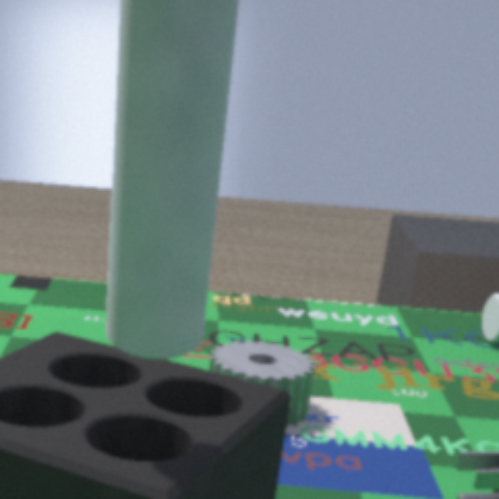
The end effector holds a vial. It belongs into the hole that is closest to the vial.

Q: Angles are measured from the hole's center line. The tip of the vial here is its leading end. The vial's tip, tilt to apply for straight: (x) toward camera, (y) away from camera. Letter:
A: x
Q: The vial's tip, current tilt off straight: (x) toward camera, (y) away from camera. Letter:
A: y
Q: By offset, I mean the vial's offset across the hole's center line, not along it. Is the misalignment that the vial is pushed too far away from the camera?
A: No
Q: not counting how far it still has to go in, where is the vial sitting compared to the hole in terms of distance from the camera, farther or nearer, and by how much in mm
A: nearer, 1.9 mm
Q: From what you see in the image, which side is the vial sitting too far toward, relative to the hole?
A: The right
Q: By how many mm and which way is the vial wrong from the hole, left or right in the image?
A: 1.5 mm right
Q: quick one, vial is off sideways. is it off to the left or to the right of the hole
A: to the right
